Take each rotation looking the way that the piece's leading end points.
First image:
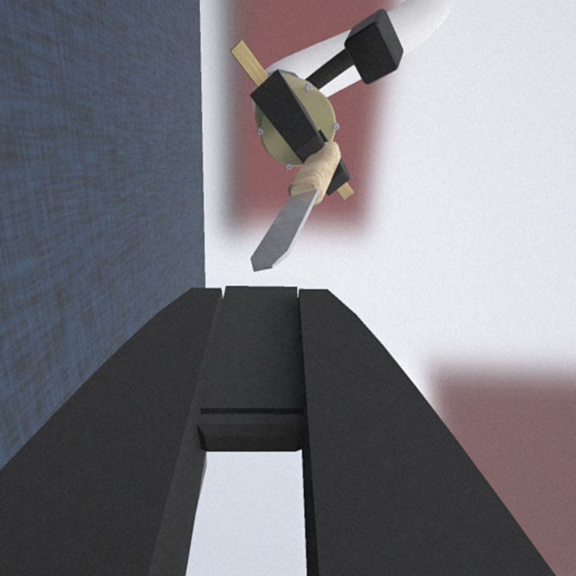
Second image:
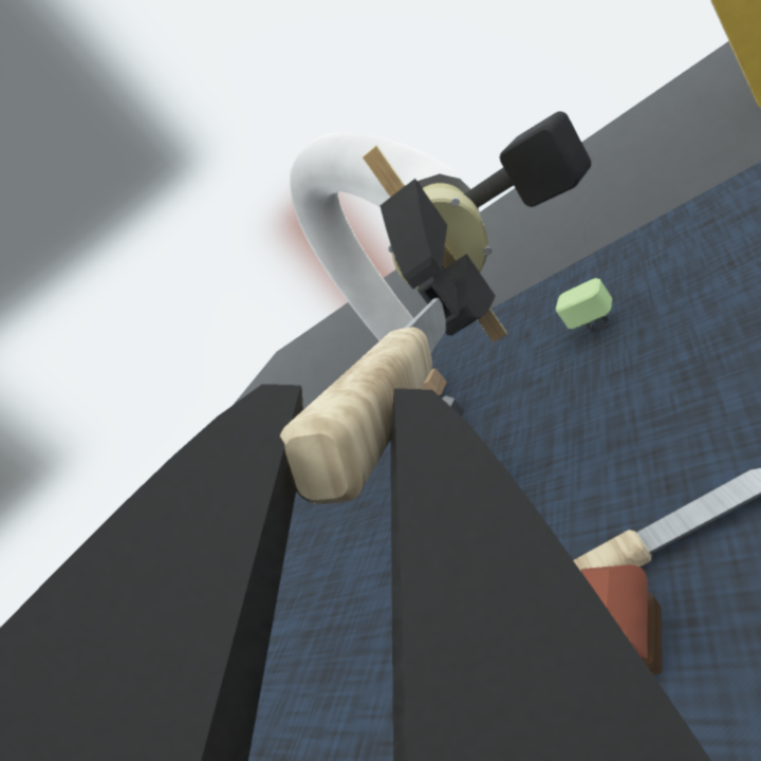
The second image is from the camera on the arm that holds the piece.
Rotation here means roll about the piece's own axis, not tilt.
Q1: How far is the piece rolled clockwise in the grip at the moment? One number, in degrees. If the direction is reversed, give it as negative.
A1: -17
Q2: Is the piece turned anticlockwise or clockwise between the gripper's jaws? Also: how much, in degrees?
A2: 17 degrees anticlockwise
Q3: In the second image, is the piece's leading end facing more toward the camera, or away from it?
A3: away
